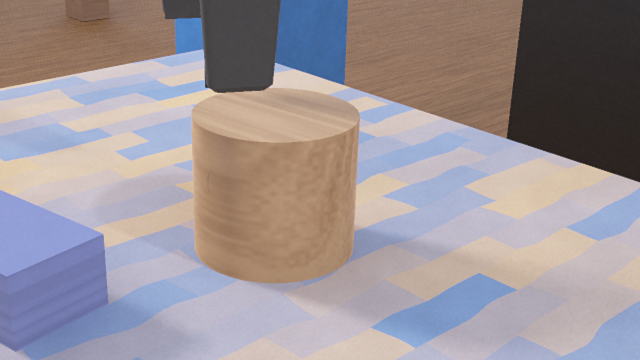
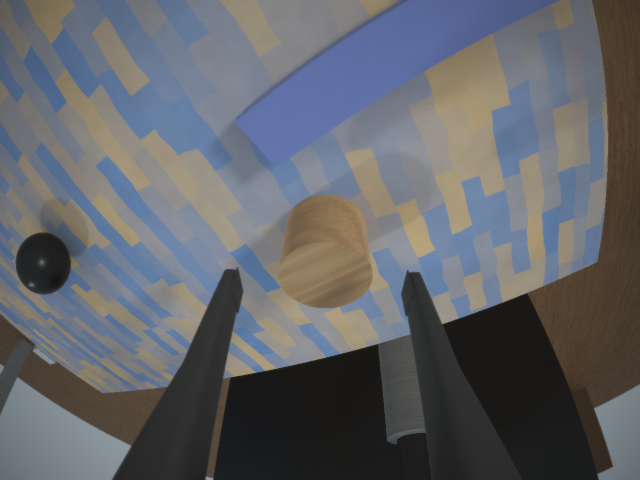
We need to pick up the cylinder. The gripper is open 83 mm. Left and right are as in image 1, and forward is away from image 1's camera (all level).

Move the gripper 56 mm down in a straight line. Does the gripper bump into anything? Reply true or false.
false
